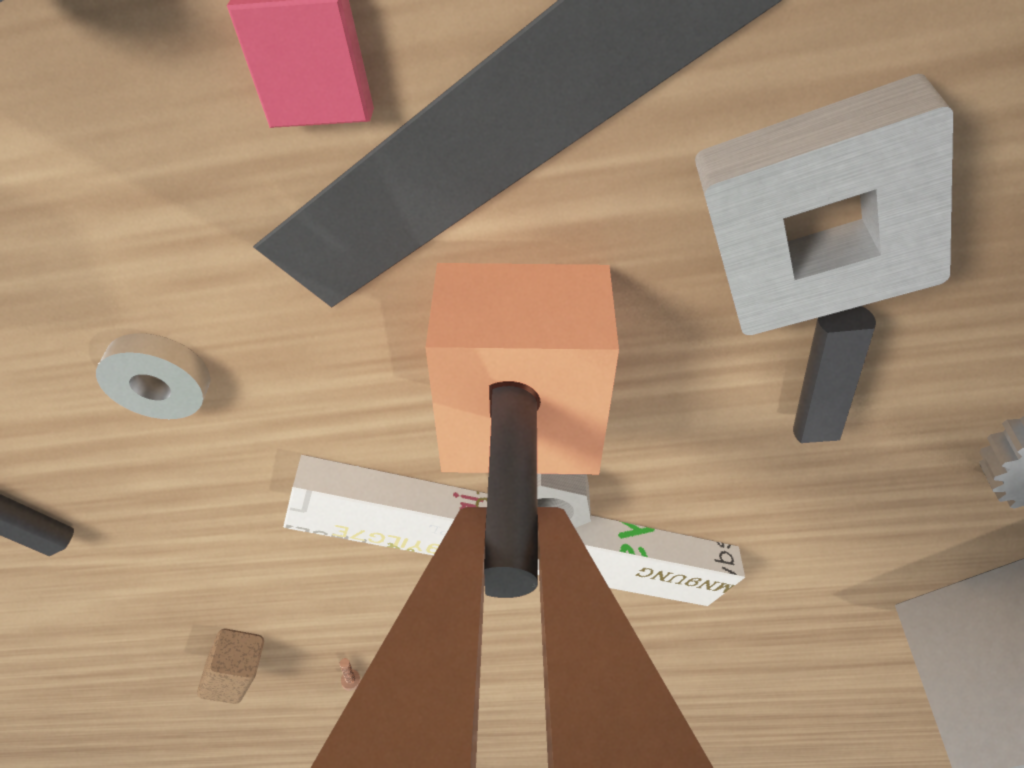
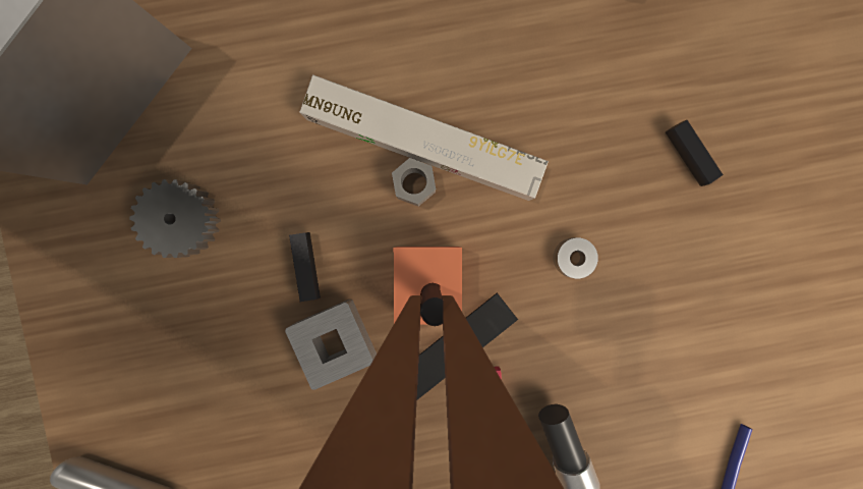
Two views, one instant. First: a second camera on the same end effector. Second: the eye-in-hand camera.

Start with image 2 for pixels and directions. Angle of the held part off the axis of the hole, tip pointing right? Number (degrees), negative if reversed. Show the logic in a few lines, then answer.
Tip at [432, 293]
30 mm back along its center line: [434, 305]
If it were straight, that would be at [434, 305]
The difference has a component of 0.0 px right
At about 2.06 px/mm, that's 0.0 / 2.06 = 0.0 mm
Its rear end leans asin(0.0 / 30) = 0° that way
Final answer: 0
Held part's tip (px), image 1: [508, 404]
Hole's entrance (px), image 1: [508, 402]
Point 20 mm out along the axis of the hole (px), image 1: [506, 475]
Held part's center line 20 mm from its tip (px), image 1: [506, 478]
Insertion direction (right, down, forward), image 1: [0.02, -0.75, 0.66]
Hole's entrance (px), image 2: [432, 295]
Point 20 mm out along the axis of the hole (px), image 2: [433, 302]
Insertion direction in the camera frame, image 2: [-0.02, -0.02, 1.00]
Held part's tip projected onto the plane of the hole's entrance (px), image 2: [432, 293]
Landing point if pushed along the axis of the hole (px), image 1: [509, 404]
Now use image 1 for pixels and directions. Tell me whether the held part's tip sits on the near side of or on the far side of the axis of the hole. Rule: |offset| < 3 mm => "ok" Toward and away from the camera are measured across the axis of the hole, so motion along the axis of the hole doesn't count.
ok
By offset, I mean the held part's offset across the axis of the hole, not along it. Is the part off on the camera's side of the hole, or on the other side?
the other side
